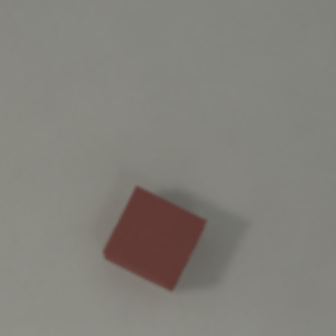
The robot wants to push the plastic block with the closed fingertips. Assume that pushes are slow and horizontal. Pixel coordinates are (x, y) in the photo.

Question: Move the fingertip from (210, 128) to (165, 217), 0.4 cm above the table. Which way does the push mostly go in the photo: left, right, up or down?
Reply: down

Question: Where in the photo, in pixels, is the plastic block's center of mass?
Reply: (154, 239)

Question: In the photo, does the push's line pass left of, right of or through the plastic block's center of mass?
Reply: Through it

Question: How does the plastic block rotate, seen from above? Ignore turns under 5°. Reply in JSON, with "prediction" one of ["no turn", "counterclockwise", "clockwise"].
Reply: {"prediction": "no turn"}
